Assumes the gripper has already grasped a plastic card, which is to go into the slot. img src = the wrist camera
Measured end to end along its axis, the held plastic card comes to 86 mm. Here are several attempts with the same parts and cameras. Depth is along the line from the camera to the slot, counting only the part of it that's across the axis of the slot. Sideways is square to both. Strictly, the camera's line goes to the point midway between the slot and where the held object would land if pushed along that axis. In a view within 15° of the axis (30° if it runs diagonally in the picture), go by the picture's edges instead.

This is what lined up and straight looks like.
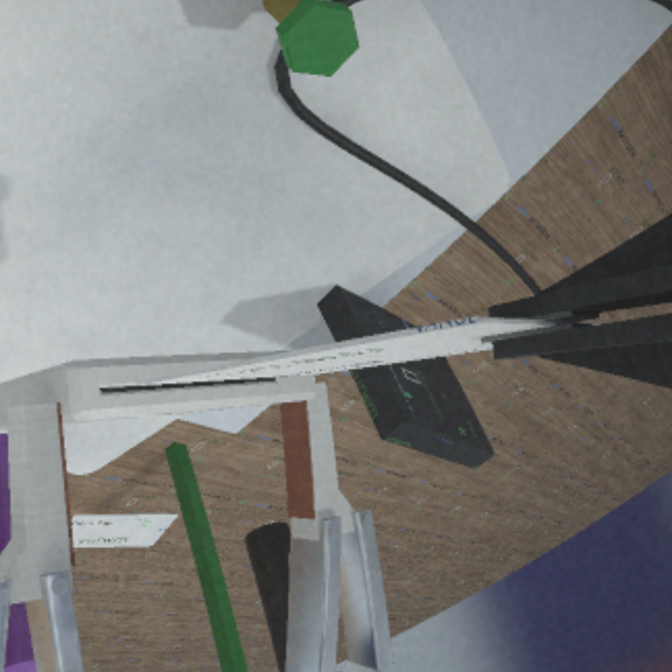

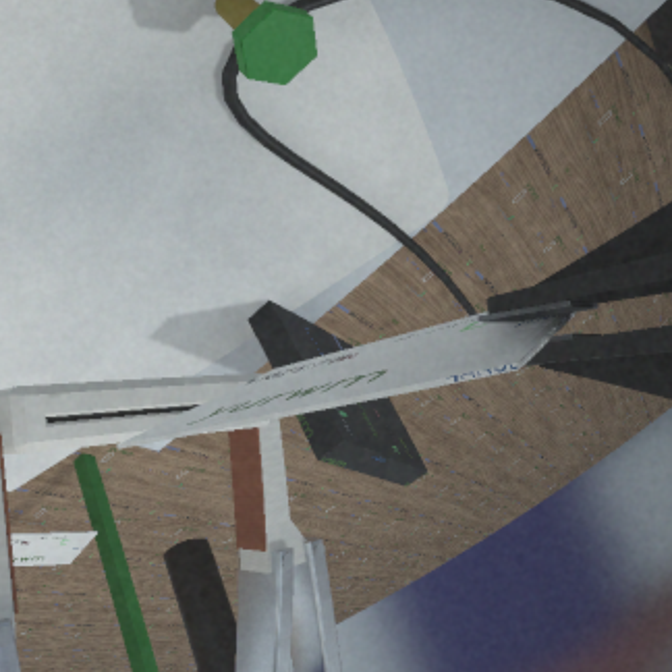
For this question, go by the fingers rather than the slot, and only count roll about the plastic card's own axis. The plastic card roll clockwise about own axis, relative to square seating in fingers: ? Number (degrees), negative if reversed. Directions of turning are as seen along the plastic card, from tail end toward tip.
-15

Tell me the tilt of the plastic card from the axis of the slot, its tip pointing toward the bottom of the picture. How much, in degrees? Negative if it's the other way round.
5

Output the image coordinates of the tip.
(204,404)

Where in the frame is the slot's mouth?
(148,411)

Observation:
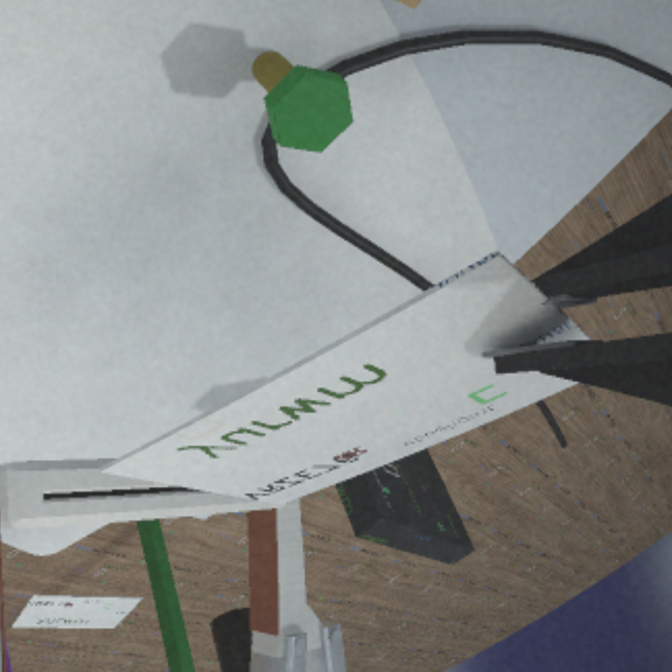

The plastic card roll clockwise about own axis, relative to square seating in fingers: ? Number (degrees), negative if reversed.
16

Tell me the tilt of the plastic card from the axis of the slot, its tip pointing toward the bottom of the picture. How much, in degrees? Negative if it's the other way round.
14

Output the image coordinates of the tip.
(199,488)

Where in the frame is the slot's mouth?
(153,490)

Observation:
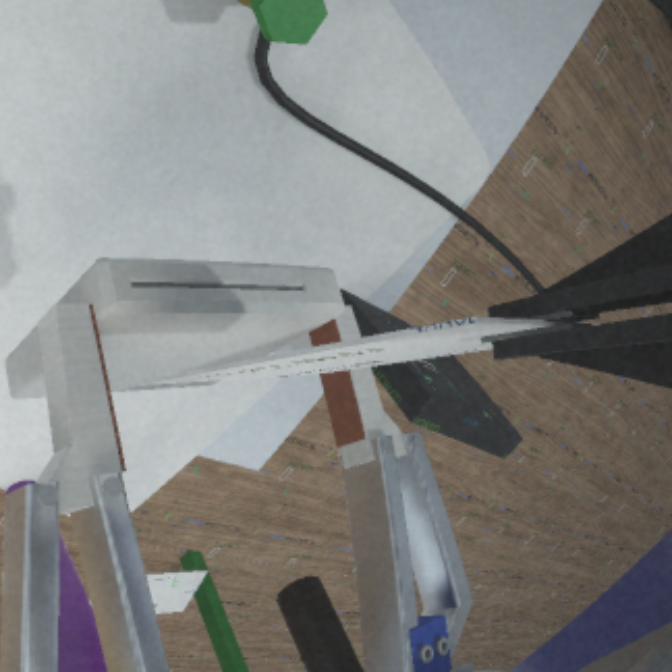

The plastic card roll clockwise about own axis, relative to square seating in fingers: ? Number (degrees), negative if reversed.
0

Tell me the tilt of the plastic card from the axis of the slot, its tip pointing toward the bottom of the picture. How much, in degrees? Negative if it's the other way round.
-11

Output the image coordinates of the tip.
(234,377)

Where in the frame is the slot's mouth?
(226,285)

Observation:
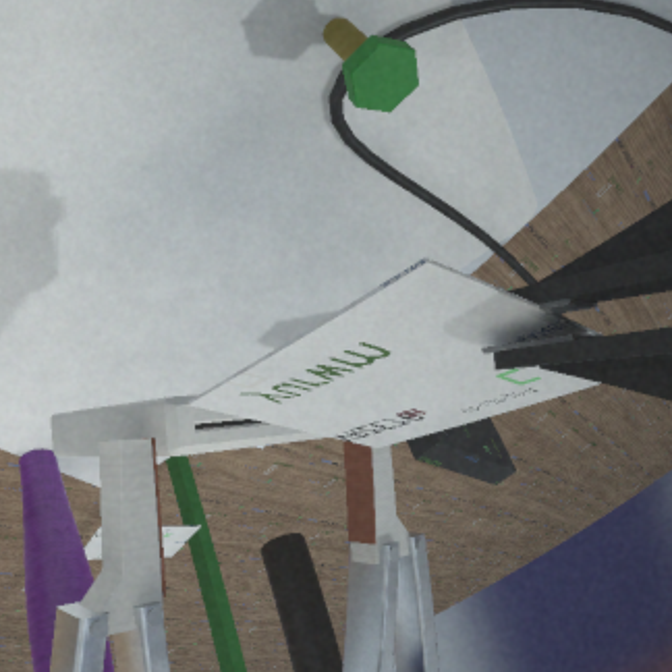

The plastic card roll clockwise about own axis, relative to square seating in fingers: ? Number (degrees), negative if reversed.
16

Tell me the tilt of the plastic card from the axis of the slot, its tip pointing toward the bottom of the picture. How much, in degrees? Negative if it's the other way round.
9

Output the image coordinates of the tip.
(288,426)

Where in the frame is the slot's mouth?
(279,418)

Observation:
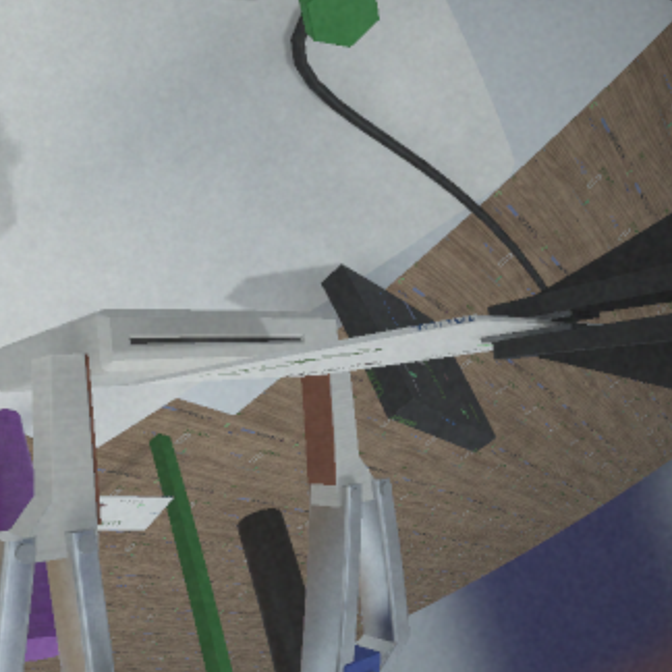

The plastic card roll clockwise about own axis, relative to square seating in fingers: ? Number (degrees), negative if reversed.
1

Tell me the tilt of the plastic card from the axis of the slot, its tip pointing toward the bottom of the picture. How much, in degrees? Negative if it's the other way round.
1

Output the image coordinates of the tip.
(234,377)

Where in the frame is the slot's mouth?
(225,339)

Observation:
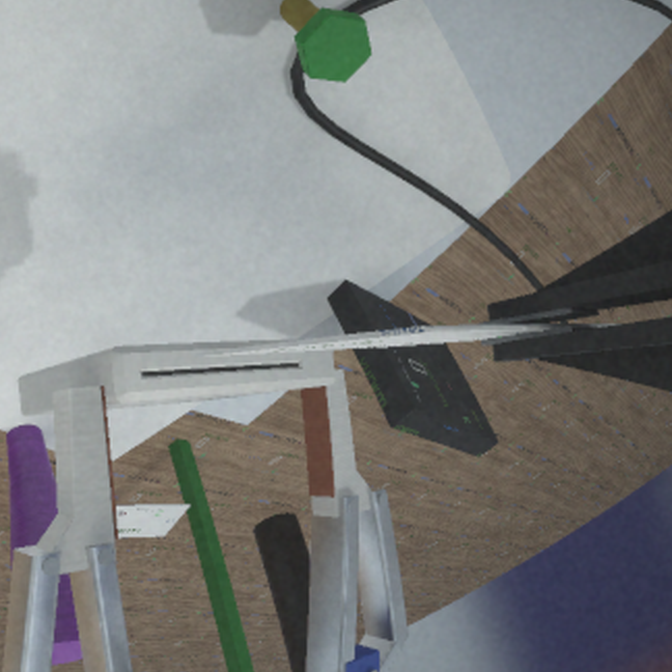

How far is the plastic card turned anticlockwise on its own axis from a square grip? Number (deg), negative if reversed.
-1

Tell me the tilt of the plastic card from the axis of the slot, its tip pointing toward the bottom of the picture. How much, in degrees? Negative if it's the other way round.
-3

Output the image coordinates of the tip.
(295,349)

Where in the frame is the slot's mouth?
(228,368)
